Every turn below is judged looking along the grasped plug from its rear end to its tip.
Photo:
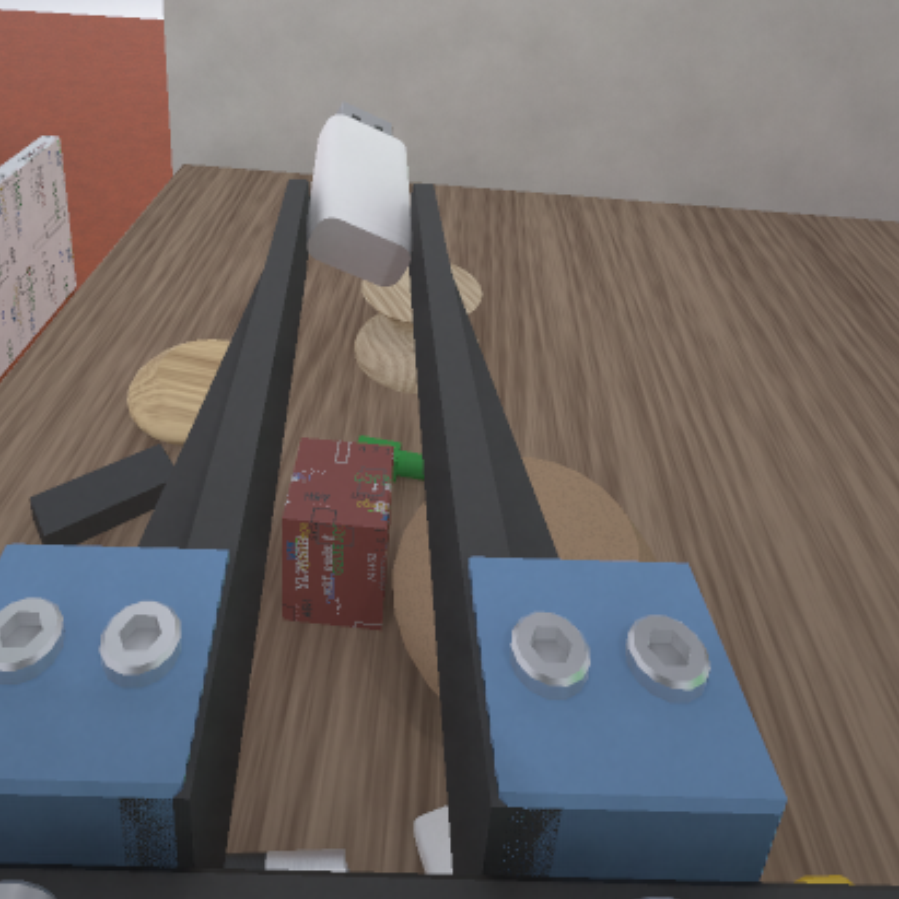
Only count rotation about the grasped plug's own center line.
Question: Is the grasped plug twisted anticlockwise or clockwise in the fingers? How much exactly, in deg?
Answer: clockwise, 25°
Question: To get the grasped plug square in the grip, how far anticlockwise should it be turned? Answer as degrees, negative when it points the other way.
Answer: +25
